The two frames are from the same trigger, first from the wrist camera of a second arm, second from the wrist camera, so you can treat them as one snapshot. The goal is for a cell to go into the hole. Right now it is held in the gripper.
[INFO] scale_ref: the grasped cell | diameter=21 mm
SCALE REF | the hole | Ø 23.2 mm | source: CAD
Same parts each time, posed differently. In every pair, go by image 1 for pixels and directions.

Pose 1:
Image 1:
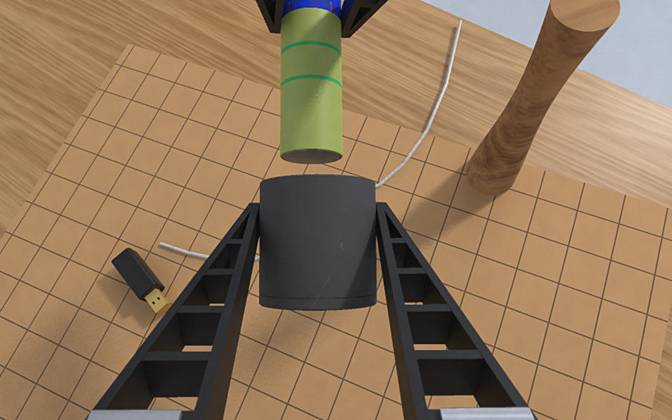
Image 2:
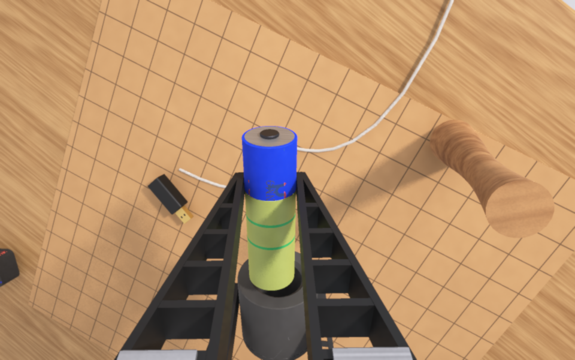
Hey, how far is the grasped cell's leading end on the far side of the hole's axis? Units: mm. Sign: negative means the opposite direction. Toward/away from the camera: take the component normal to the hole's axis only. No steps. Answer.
-6.8
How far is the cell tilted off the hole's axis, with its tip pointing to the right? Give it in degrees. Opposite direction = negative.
0
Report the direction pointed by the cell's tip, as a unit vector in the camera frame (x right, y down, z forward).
[0.01, 0.99, -0.12]
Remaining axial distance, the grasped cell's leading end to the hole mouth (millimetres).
7.7 mm

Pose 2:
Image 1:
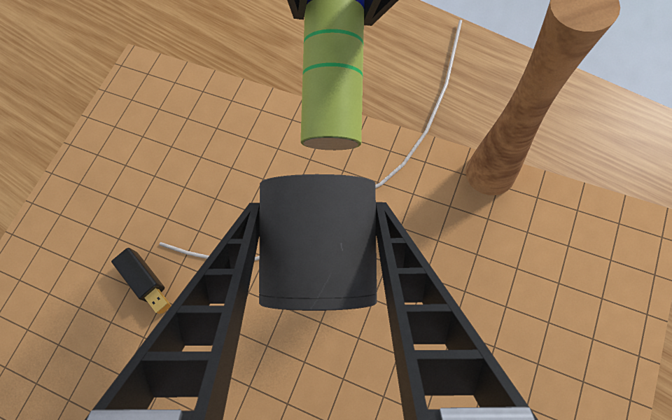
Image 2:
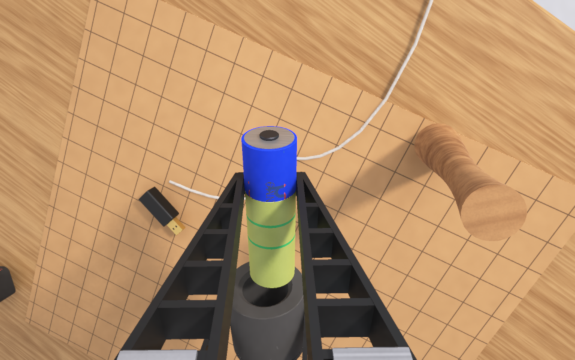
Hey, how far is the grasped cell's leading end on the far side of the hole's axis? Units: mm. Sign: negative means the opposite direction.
-3.1
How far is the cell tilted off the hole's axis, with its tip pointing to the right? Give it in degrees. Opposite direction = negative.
-2
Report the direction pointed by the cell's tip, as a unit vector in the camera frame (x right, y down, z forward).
[-0.03, 1.00, -0.07]
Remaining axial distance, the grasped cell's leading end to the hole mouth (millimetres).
13.1 mm

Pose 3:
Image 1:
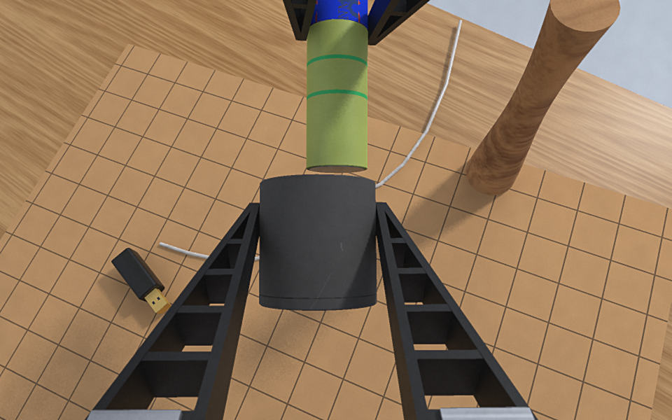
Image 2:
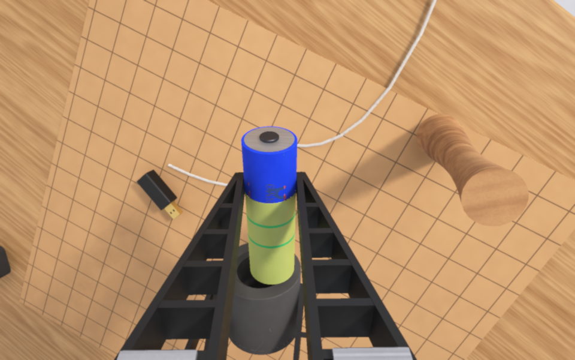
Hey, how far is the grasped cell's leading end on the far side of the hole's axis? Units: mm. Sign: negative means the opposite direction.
-3.4
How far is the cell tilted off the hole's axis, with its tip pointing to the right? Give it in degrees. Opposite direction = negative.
-1
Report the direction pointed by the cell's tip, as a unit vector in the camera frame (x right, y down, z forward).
[0.00, 1.00, -0.02]
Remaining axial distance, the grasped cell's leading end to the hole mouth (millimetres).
4.1 mm

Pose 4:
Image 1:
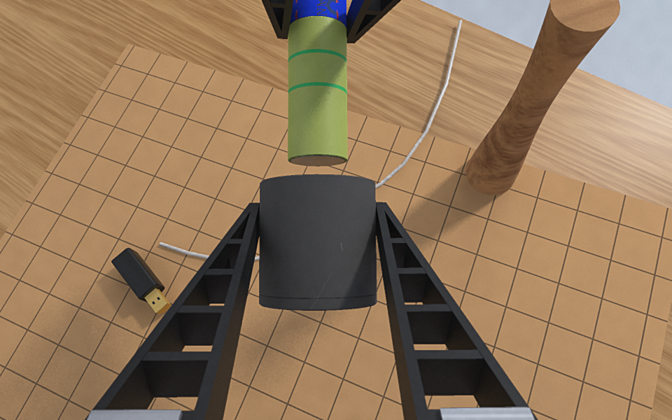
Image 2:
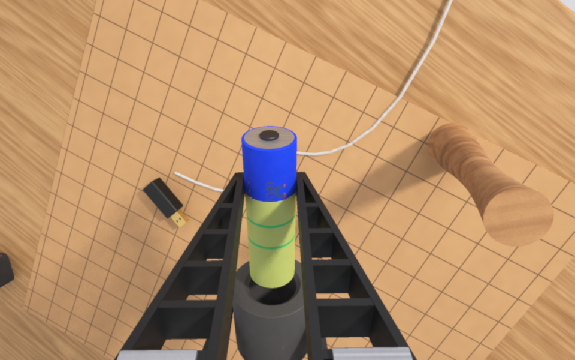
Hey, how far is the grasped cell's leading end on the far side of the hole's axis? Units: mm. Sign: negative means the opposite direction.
0.0
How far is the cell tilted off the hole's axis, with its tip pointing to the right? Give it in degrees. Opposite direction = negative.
0
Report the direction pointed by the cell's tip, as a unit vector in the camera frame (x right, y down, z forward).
[0.01, 1.00, -0.08]
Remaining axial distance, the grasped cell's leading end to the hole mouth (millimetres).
7.8 mm

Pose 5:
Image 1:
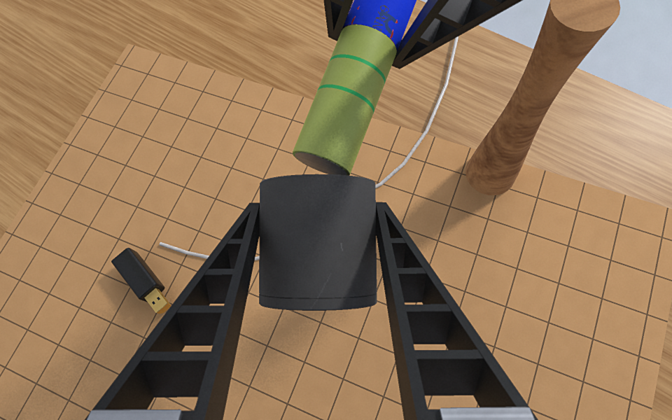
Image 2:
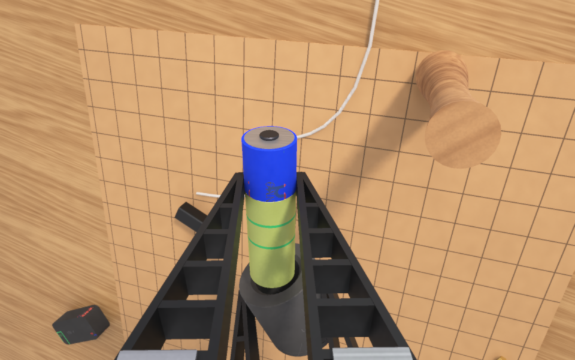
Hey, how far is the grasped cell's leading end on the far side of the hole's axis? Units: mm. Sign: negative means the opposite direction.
-4.5
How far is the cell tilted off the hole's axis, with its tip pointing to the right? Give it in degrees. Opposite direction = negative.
-21
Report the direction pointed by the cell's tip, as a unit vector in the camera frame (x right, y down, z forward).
[-0.35, 0.92, -0.14]
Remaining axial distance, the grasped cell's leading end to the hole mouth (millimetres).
5.6 mm

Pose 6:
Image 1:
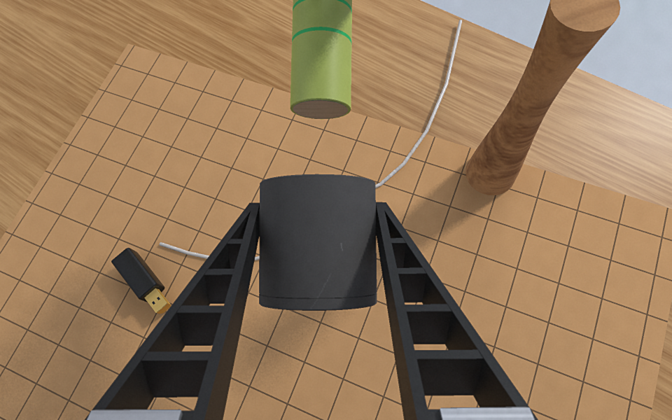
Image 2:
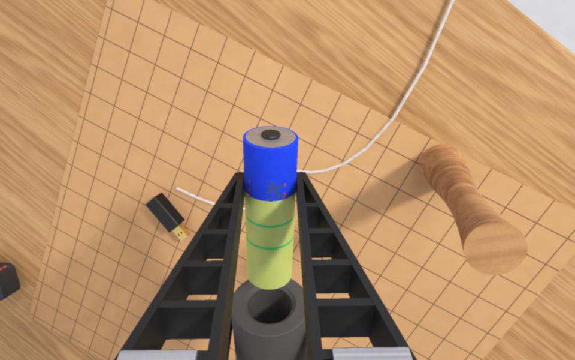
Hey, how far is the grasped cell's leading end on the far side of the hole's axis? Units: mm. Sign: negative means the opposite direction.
-4.0
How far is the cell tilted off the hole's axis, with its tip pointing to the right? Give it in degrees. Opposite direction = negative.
-1
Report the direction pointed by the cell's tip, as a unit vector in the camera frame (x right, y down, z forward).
[-0.02, 0.99, -0.11]
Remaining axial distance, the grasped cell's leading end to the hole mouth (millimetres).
24.9 mm
